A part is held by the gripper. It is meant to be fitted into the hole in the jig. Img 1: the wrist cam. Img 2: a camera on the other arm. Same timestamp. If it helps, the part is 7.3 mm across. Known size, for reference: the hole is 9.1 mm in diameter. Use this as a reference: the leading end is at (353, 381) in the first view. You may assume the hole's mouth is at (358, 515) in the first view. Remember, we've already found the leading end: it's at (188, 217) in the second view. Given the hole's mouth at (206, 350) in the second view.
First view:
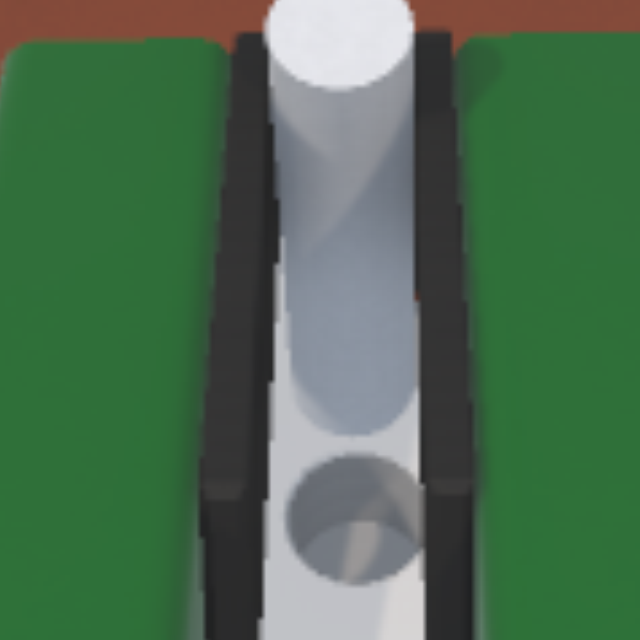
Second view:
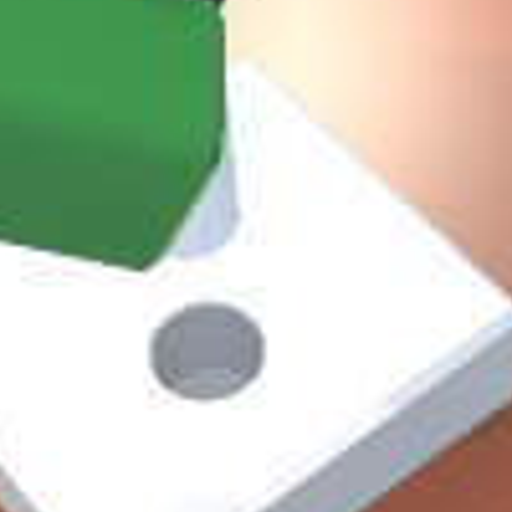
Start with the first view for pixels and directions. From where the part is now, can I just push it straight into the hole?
Yes. It's lined up and straight, so slide it straight in.

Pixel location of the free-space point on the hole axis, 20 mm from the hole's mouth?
(353, 359)

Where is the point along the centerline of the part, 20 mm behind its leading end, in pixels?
(346, 199)

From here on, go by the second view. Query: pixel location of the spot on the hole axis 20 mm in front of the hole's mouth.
(186, 197)

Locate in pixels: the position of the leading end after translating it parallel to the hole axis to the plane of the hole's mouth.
(206, 350)

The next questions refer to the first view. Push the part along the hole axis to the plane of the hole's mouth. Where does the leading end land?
(357, 516)
